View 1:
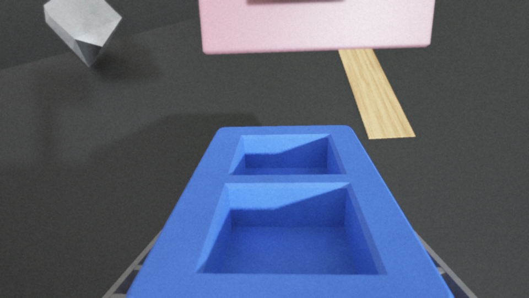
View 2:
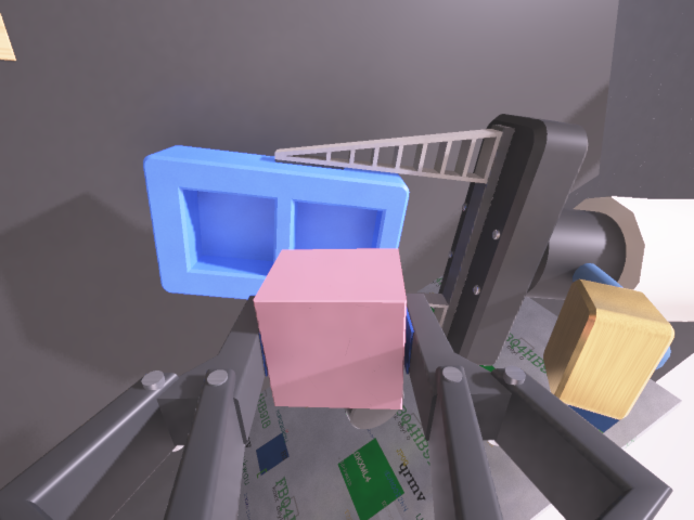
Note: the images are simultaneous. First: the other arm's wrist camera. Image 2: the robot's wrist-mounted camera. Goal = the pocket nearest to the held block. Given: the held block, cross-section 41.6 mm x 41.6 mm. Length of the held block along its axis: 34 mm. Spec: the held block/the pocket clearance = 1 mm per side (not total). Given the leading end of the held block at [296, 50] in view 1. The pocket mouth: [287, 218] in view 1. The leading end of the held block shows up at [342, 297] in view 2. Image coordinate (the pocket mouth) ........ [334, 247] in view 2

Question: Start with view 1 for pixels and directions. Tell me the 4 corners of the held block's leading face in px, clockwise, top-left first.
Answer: [206, 54], [214, 52], [348, 47], [425, 46]
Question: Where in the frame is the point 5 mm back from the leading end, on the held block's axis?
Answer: [296, 27]
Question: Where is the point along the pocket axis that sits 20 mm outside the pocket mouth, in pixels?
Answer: [287, 159]
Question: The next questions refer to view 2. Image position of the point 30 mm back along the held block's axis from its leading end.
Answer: [334, 351]
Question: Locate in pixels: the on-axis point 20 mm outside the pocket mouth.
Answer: [334, 265]
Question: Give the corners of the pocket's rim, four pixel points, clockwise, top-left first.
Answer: [294, 202], [383, 211], [369, 286], [290, 279]
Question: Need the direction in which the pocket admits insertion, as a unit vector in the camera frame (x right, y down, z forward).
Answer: [-0.02, -0.46, 0.89]
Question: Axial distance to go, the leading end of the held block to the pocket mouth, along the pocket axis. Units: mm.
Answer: 50.1 mm
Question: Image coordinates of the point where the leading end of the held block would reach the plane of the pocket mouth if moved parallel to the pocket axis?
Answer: [341, 243]
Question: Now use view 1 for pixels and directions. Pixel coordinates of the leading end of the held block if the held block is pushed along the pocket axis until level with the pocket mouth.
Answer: [296, 225]
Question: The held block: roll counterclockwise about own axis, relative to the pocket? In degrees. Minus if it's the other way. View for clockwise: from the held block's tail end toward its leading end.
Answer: 9
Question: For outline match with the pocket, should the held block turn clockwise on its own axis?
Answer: Yes
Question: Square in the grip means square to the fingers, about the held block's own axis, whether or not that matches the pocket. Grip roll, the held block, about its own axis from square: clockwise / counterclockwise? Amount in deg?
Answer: Counterclockwise, 3°
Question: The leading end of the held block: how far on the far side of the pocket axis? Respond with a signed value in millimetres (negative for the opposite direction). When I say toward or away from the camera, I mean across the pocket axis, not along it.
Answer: -3.3
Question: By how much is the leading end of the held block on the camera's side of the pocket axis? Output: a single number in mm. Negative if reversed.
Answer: 3.3
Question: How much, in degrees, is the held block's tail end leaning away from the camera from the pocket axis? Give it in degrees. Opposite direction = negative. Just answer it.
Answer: 5
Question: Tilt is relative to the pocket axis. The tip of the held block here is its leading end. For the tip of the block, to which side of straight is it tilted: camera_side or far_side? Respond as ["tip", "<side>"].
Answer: ["tip", "camera_side"]
